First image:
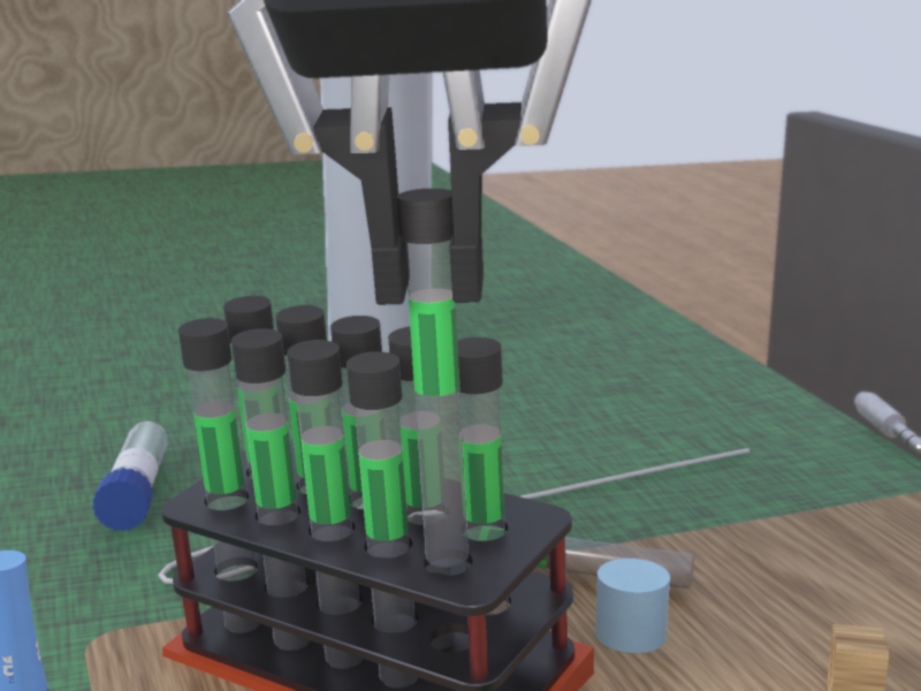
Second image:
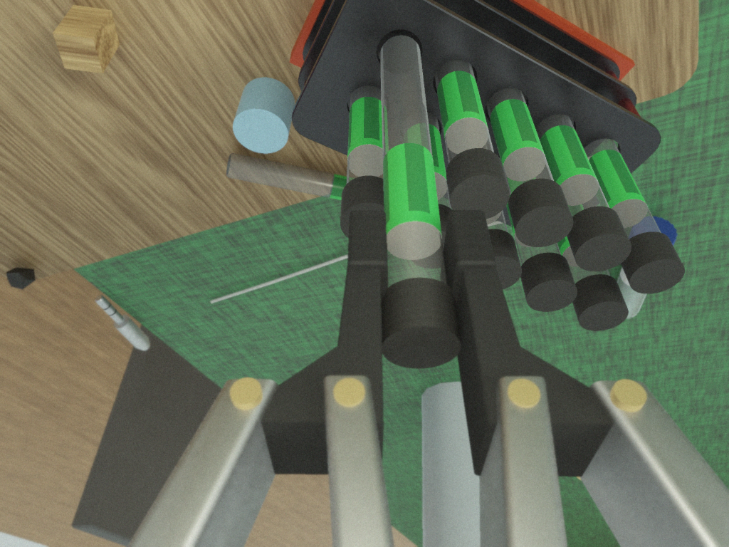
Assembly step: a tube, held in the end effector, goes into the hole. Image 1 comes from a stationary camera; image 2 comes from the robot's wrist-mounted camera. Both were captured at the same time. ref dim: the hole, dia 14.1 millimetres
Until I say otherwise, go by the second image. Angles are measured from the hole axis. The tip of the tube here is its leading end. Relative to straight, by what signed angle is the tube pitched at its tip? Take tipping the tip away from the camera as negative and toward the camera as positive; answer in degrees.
+3°

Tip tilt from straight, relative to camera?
3° toward the camera.
